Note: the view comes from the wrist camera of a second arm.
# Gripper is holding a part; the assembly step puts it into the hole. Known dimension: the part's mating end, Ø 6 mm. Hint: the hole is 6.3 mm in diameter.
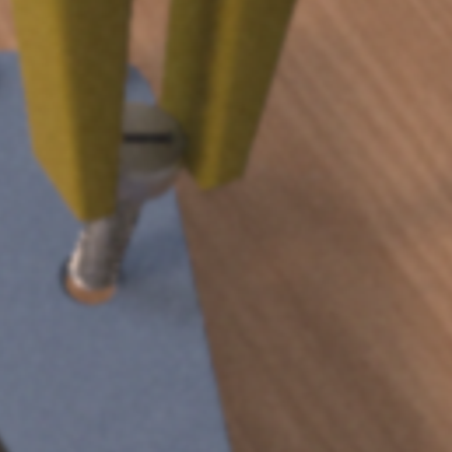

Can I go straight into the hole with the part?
Yes. It's lined up and straight, so guide it straight in.
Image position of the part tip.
(93, 272)
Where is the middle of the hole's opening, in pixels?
(92, 278)
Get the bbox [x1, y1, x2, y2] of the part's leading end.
[71, 253, 116, 292]
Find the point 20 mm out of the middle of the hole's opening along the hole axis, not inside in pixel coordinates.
(121, 185)
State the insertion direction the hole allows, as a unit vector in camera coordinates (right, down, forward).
[-0.04, 0.49, 0.87]
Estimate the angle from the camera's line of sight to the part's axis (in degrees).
35°
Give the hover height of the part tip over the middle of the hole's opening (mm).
1.2 mm
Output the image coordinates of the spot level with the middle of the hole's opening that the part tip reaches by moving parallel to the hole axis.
(92, 278)
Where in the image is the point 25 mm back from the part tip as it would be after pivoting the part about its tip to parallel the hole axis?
(130, 153)
